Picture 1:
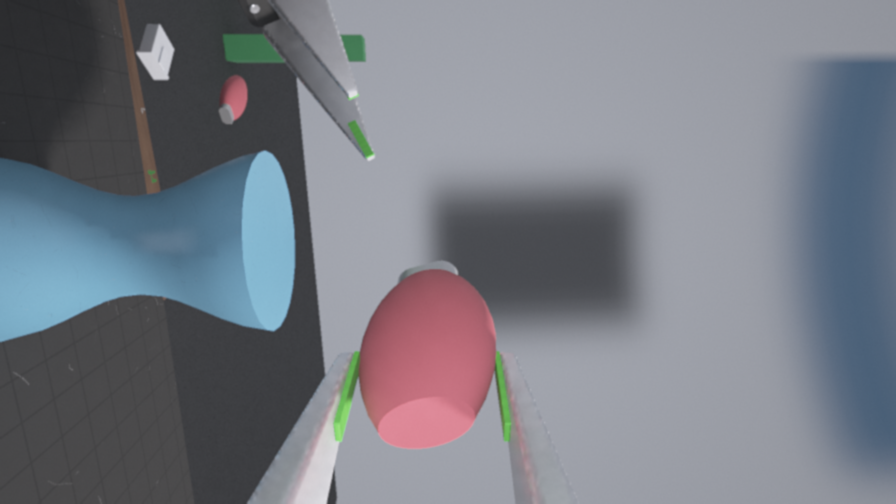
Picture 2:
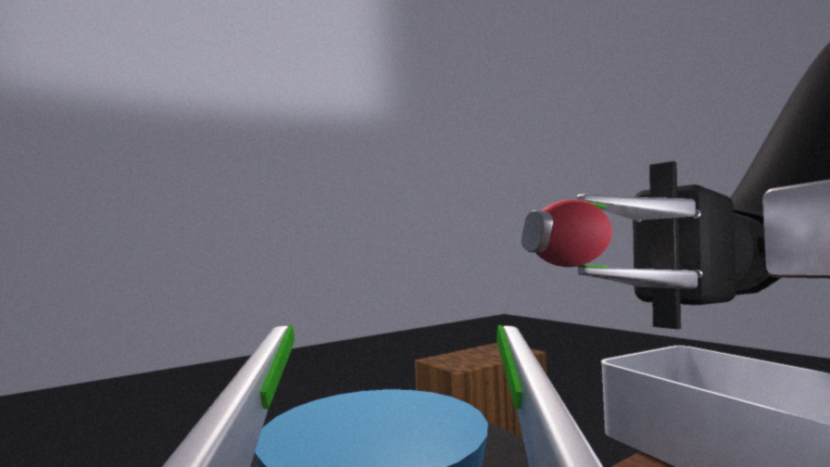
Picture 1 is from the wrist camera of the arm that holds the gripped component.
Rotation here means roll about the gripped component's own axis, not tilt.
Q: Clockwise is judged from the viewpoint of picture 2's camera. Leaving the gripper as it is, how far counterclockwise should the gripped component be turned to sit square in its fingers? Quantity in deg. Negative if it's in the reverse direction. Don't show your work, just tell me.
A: 15
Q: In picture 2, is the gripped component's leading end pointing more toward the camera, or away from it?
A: toward
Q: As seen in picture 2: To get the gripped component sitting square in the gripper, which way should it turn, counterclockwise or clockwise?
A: counterclockwise
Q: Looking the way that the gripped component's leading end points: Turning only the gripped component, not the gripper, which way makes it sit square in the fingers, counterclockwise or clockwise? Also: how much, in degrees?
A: 15 degrees clockwise
